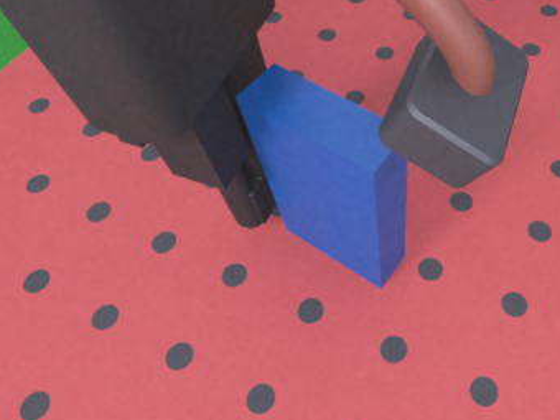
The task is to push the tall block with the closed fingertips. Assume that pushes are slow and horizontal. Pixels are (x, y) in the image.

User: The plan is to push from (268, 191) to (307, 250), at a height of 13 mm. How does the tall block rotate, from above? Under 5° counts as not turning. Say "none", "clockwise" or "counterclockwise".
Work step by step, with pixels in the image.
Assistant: In the image, it goes mostly down.
The center of mass is at (334, 190). Projected to the push's height, it's at (342, 232).
The push's line passes left of the center of mass.
Pushing down, left of the center of mass, turns it counterclockwise.
Answer: counterclockwise
